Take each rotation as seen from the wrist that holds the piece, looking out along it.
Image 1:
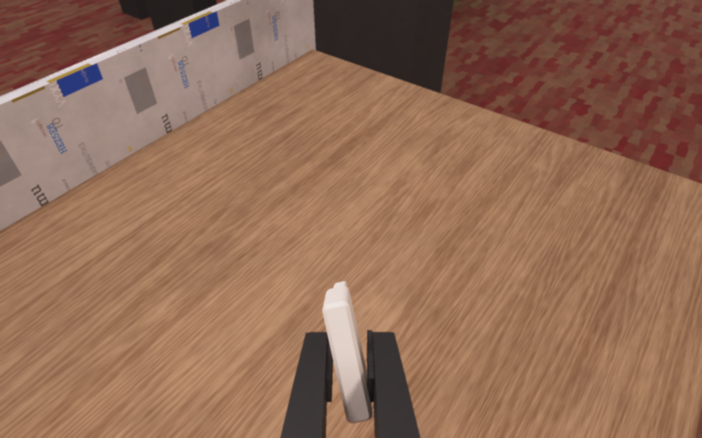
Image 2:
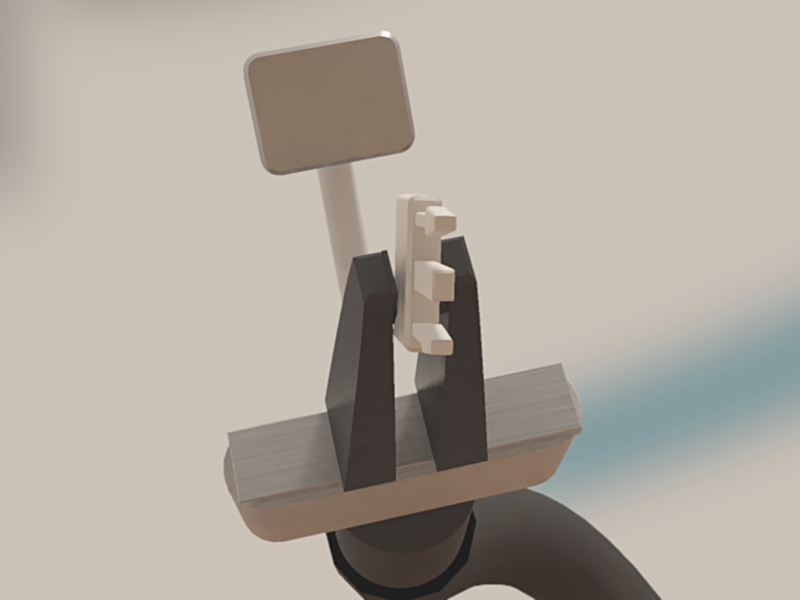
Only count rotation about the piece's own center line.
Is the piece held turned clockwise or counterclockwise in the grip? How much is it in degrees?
12° counterclockwise
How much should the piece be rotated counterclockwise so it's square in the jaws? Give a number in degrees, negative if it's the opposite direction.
-12
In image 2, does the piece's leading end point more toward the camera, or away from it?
Toward
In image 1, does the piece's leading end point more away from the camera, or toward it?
Away
